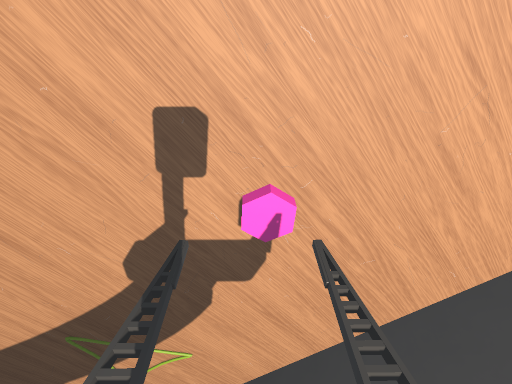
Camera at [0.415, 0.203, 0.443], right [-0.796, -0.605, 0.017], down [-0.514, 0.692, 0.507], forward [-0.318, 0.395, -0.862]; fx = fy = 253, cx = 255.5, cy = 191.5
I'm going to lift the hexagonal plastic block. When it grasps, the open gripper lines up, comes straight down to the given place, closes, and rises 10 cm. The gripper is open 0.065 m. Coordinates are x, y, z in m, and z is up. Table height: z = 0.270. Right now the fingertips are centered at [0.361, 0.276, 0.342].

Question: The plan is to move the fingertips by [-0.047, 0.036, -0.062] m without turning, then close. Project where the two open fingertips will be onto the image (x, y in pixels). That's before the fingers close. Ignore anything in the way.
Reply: [231, 243] and [307, 243]

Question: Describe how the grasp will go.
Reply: The fingers miss it, and close on air.

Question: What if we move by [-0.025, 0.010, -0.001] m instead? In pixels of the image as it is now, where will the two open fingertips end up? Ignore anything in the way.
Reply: [218, 271] and [330, 271]
